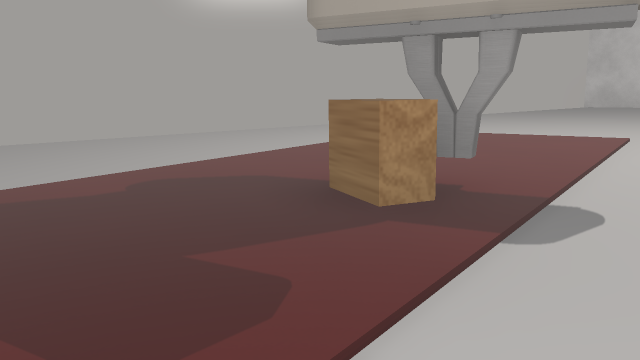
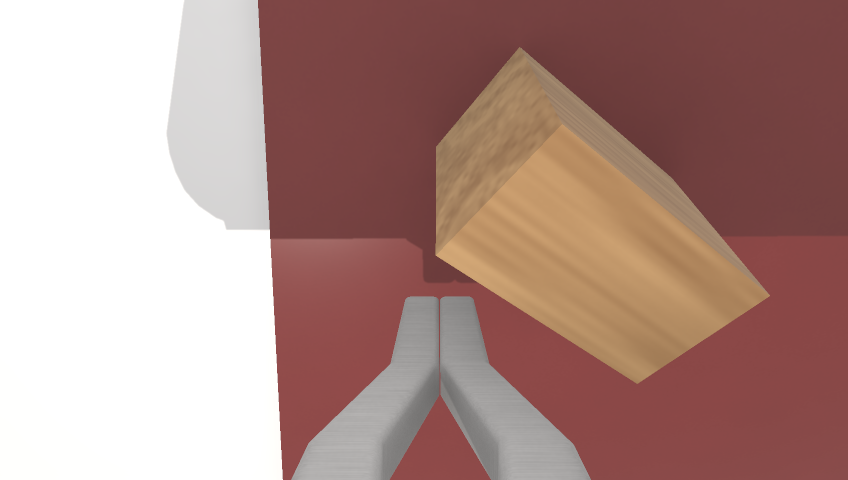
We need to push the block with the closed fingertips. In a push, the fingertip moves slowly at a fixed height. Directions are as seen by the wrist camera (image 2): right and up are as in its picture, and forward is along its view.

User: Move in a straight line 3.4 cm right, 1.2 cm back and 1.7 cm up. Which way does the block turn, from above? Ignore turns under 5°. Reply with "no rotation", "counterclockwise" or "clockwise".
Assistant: counterclockwise
